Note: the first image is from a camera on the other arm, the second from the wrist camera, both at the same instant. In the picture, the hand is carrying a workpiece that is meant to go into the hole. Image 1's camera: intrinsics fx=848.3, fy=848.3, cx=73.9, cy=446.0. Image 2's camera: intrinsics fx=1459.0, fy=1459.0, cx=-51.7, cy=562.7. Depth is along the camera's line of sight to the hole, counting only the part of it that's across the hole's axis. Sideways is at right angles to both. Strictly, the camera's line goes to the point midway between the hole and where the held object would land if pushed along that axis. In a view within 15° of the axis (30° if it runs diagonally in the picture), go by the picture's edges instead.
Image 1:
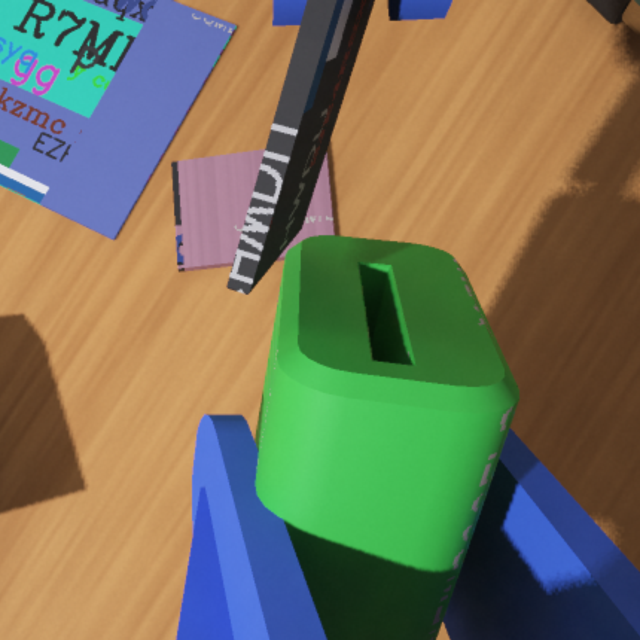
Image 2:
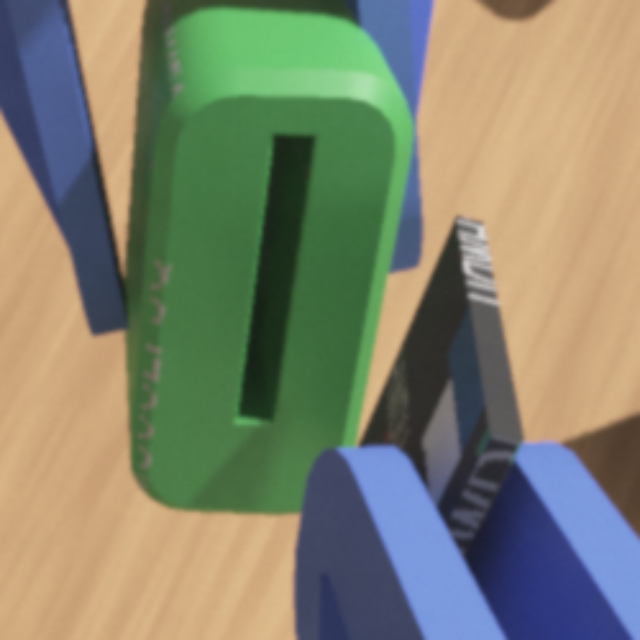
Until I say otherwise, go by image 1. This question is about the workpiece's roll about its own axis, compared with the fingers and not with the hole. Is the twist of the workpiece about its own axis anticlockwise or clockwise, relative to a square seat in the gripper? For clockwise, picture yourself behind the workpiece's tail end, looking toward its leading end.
Clockwise
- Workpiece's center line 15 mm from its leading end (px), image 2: (418, 451)

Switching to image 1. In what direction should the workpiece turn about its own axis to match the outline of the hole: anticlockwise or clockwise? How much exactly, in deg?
Anticlockwise, 11 degrees

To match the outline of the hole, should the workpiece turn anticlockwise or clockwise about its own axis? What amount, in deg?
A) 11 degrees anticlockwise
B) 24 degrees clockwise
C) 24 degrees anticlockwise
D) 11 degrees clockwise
A

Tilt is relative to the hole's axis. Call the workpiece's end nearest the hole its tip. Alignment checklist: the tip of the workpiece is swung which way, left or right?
left
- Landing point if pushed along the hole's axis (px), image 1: (264, 278)
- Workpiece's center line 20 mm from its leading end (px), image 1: (334, 38)
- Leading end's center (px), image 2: (410, 353)
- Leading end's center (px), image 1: (267, 256)
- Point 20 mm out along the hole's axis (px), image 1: (436, 77)
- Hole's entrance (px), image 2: (273, 288)
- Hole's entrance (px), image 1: (382, 306)
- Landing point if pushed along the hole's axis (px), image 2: (405, 340)

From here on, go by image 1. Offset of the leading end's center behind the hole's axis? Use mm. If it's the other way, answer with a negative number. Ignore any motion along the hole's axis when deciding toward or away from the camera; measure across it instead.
3.5

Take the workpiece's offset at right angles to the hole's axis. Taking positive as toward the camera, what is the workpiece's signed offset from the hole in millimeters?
-3.5 mm
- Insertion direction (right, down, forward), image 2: [0.08, -0.59, 0.80]
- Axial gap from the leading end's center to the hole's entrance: 2.3 mm
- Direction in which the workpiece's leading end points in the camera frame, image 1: [-0.16, 0.82, 0.54]

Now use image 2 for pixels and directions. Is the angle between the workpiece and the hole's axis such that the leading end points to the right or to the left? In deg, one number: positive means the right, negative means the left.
7
